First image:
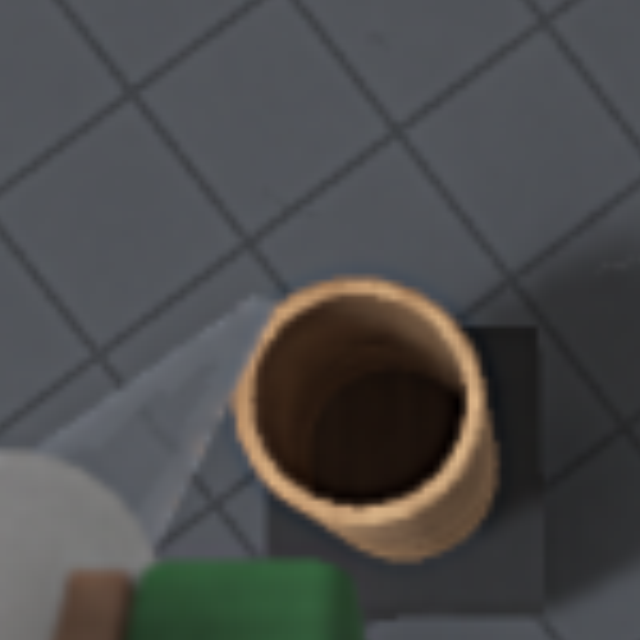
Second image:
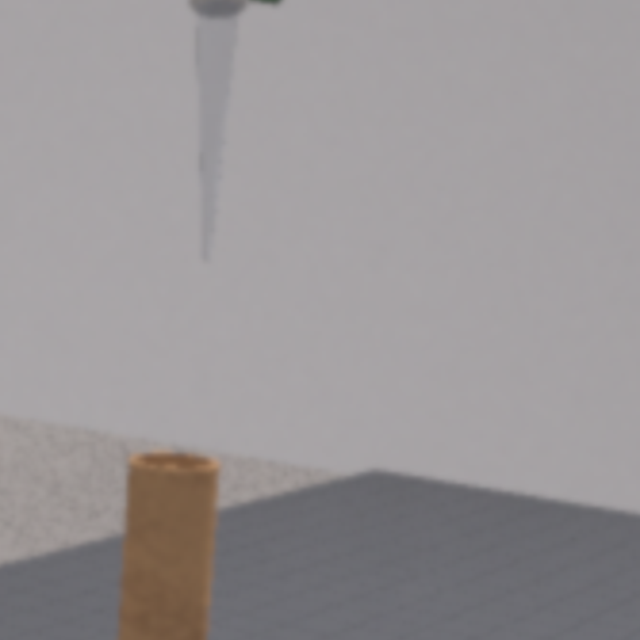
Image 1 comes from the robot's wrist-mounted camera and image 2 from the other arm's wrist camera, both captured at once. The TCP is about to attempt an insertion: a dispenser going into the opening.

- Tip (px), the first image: (260, 309)
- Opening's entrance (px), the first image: (359, 400)
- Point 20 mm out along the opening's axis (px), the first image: (340, 372)
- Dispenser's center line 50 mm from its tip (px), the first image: (38, 564)
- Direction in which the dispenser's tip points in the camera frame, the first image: [0.00, -0.35, 0.94]
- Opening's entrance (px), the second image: (174, 460)
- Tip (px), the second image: (205, 260)
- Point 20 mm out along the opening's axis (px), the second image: (180, 361)
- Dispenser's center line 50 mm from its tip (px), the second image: (217, 17)
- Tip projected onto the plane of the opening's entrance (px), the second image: (192, 461)
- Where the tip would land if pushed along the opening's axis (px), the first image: (314, 379)
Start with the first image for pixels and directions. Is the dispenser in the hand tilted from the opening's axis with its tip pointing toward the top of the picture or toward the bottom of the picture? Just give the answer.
Up
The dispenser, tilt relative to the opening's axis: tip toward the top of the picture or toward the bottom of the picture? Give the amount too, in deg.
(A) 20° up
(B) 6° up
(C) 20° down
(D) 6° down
A
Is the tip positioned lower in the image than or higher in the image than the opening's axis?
Higher
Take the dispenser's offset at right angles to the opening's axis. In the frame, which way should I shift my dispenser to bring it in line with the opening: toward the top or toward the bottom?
bottom
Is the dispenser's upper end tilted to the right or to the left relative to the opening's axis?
Left
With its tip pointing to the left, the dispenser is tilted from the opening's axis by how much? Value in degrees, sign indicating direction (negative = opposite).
-5
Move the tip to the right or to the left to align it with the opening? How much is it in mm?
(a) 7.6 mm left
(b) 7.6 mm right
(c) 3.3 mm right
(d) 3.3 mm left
c
